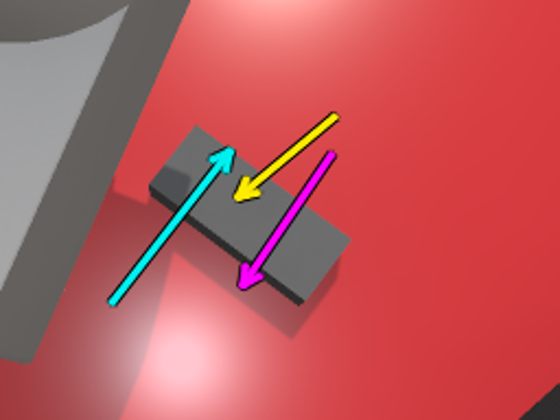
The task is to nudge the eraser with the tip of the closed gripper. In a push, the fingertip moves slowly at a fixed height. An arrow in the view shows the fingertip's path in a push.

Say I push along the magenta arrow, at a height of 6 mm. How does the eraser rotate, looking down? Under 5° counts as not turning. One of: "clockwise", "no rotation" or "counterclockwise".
clockwise
